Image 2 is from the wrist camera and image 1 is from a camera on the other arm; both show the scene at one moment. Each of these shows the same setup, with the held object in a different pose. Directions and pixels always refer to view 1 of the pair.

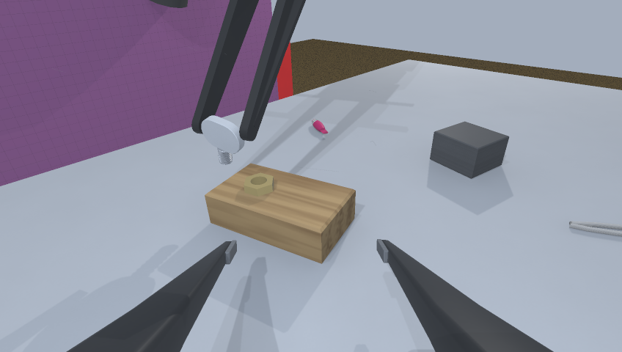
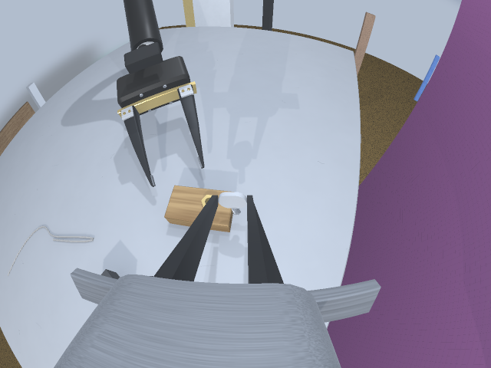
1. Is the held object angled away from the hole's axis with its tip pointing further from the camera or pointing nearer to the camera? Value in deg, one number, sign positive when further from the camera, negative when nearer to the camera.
15
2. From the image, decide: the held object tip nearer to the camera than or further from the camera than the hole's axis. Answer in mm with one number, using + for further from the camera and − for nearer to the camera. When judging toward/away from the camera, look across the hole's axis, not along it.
26.9
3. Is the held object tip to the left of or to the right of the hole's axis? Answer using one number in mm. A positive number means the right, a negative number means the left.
-16.3
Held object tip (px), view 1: (226, 160)
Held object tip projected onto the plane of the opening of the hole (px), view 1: (226, 162)

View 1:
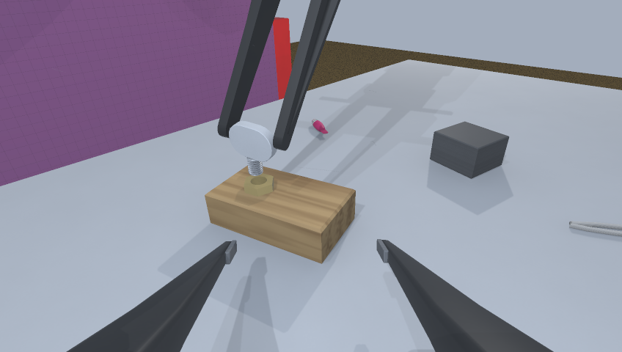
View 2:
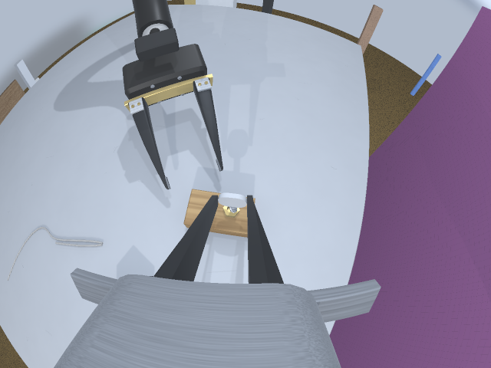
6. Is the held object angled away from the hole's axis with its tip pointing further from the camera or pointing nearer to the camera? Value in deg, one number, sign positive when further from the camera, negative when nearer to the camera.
8
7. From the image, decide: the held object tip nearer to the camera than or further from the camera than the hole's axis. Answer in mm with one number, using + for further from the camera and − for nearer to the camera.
2.7
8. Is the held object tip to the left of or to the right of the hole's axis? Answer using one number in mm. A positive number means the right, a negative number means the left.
-0.9
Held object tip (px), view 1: (255, 171)
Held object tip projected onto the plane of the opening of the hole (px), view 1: (256, 178)

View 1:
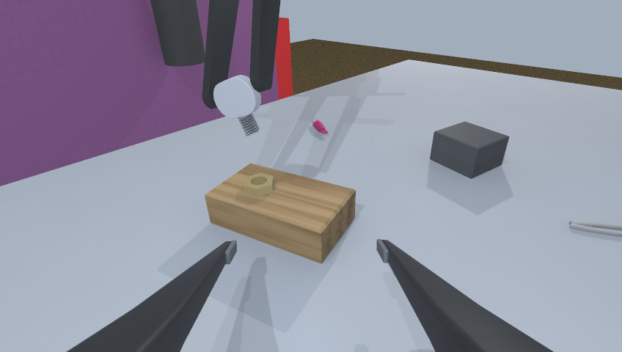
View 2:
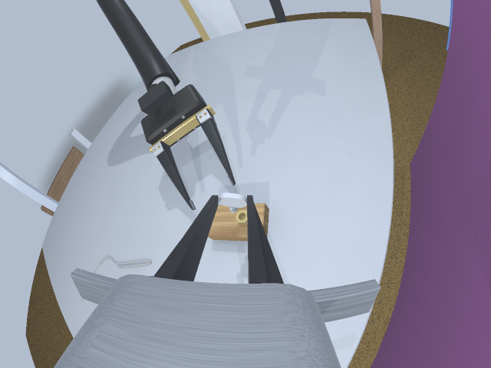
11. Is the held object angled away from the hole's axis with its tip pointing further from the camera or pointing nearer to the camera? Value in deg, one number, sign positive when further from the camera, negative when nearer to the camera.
-11
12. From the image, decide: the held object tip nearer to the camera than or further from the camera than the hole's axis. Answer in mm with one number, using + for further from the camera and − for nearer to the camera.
2.9
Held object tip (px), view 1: (253, 133)
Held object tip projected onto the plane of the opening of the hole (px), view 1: (258, 177)

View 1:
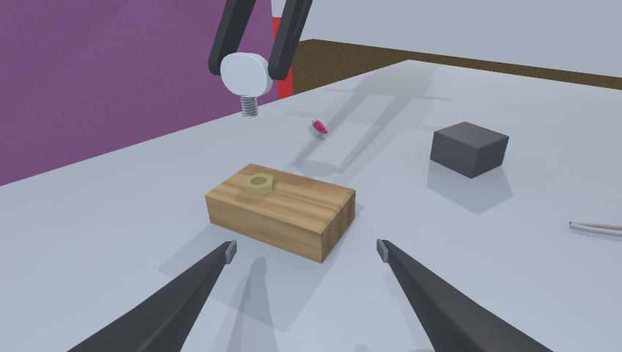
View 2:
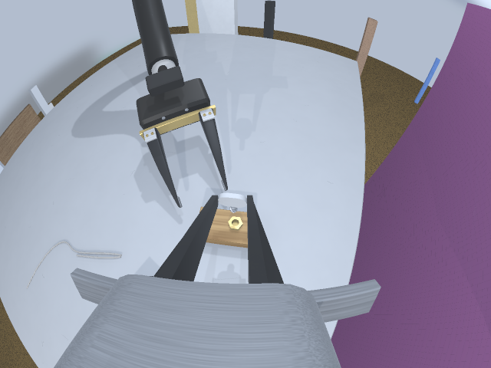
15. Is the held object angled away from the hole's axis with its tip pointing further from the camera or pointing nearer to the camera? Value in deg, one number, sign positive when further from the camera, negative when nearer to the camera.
0
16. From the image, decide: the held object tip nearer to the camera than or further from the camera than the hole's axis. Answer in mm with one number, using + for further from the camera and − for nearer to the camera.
0.0
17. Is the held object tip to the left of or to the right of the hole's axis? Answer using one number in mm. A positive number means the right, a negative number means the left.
0.0
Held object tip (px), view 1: (250, 114)
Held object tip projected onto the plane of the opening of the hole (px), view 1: (258, 180)

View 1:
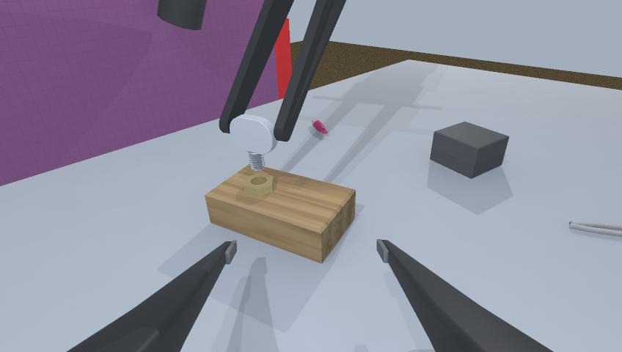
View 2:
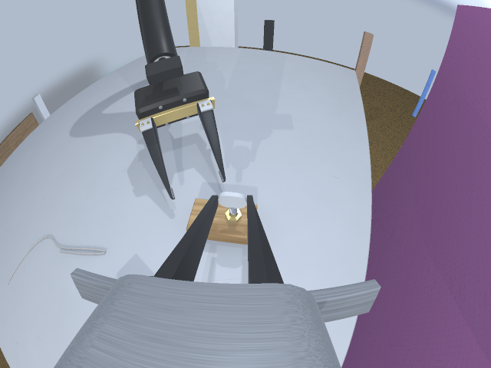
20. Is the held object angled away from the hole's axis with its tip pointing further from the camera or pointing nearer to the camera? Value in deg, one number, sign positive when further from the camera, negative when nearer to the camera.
1
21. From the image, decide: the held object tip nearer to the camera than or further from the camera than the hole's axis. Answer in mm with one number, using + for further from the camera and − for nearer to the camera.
1.4
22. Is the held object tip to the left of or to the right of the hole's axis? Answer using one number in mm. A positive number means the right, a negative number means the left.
0.3
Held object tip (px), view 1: (257, 167)
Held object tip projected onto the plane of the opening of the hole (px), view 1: (259, 179)

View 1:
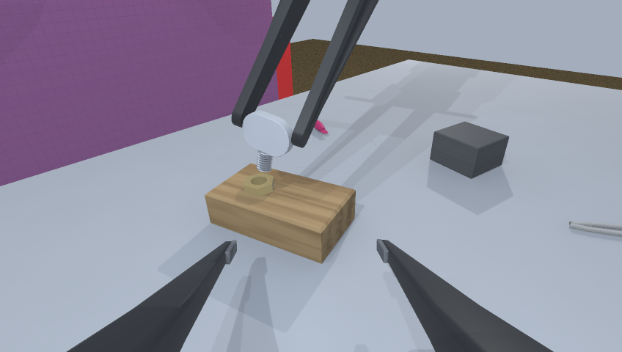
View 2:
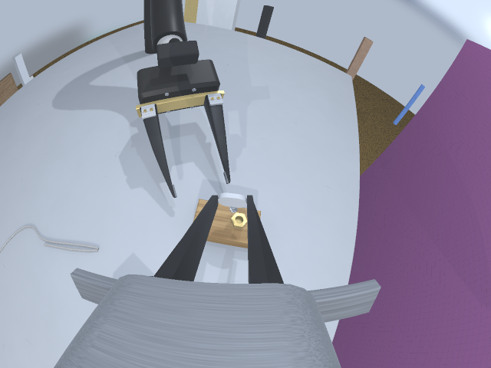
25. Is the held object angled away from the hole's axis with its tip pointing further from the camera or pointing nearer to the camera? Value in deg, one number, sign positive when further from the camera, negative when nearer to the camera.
5
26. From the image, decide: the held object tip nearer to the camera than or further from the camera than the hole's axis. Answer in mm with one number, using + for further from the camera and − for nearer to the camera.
-8.9
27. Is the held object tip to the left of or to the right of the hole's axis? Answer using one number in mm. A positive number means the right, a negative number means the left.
3.5
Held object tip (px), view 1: (264, 168)
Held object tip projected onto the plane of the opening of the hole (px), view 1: (266, 188)
